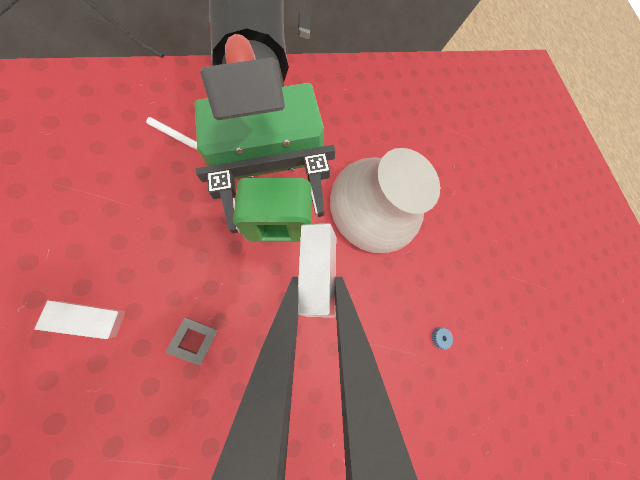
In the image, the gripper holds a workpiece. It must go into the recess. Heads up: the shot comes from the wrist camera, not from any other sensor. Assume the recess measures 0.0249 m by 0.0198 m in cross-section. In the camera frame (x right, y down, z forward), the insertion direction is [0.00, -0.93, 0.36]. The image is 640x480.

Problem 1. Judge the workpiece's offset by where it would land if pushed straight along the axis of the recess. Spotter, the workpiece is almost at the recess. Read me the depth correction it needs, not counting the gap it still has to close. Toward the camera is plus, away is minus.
-13 mm
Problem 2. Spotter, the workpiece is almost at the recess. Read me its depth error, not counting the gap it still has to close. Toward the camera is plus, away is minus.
+13 mm
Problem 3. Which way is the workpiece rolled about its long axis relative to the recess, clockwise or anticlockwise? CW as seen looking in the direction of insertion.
anticlockwise
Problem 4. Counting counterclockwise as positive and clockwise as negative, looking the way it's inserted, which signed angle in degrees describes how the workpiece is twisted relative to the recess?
11.7°
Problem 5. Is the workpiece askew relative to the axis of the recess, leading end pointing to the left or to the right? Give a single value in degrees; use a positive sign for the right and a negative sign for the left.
1.3
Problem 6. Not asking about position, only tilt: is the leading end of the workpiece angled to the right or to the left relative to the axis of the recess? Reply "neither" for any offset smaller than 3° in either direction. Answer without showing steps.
neither
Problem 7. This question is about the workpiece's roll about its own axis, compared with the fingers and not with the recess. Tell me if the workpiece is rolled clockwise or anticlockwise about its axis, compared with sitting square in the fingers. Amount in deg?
11.7° anticlockwise
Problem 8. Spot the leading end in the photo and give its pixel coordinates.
x=319, y=230
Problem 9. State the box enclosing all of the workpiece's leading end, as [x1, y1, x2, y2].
[303, 223, 334, 236]
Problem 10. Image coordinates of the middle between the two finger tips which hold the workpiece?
x=317, y=282
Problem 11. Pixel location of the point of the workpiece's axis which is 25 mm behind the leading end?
x=318, y=267
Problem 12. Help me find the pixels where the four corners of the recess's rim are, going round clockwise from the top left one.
x=255, y=225, x=285, y=225, x=289, y=239, x=262, y=239
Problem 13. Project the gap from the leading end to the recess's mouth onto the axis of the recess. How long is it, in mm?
2 mm
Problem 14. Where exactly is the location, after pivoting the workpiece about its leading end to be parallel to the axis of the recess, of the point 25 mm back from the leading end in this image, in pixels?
x=319, y=267
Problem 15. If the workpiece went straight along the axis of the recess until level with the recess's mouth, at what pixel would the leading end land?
x=319, y=227
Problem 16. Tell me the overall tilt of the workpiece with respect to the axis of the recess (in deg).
2.7
